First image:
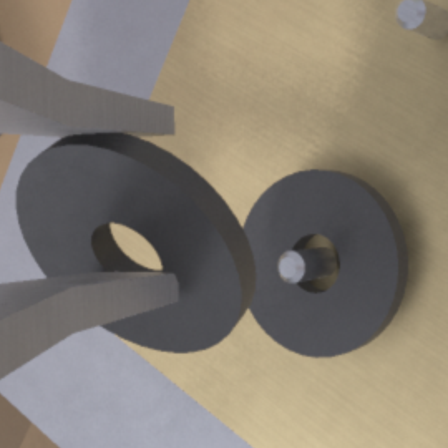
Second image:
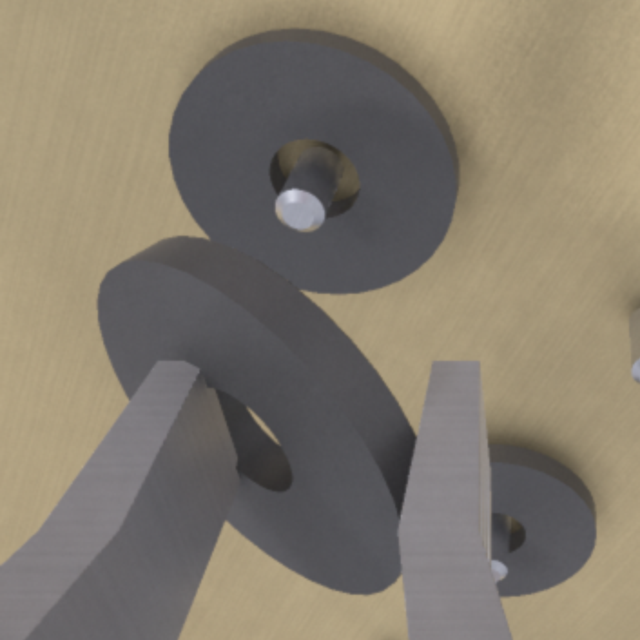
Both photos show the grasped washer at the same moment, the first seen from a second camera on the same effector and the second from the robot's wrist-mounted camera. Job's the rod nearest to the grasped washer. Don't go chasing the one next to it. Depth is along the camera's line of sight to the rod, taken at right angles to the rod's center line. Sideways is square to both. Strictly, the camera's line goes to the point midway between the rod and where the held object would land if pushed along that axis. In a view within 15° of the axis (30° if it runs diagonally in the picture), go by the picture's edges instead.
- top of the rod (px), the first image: [287, 267]
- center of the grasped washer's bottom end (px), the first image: [144, 238]
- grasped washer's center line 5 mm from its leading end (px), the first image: [127, 255]
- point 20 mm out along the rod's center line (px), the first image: [230, 276]
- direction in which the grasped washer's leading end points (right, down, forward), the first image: [0.32, -0.53, 0.78]
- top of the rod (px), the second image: [297, 215]
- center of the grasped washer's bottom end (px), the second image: [281, 411]
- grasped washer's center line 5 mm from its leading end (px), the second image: [246, 439]
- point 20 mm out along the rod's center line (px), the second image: [259, 295]
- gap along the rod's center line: 42.4 mm
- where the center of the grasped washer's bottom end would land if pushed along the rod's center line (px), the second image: [357, 212]
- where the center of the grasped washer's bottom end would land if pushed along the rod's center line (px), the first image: [284, 227]
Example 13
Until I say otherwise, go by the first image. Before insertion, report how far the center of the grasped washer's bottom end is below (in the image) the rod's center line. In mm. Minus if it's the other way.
-8.7
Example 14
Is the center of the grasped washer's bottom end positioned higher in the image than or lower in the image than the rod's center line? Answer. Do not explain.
higher
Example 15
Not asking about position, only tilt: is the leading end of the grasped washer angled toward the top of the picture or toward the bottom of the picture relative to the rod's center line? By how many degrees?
32.2° up
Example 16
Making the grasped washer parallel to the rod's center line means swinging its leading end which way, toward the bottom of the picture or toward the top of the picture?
down
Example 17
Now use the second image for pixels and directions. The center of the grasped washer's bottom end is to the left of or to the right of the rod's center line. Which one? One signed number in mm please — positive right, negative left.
7.4
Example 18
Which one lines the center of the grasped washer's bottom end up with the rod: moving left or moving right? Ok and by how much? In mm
7.4 mm left
